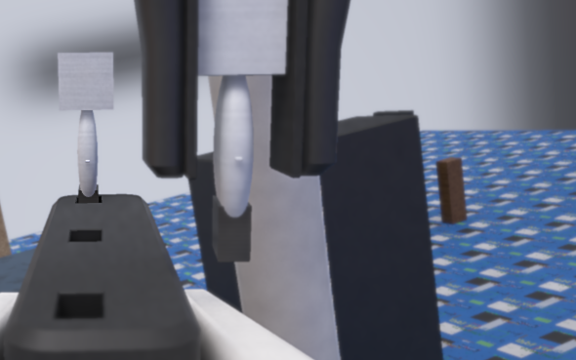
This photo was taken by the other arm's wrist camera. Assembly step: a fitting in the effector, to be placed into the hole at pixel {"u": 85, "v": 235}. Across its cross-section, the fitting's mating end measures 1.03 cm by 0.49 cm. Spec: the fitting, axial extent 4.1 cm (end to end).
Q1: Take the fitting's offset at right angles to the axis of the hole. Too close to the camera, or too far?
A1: Too close.
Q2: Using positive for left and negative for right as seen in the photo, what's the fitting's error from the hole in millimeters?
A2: -24.9 mm
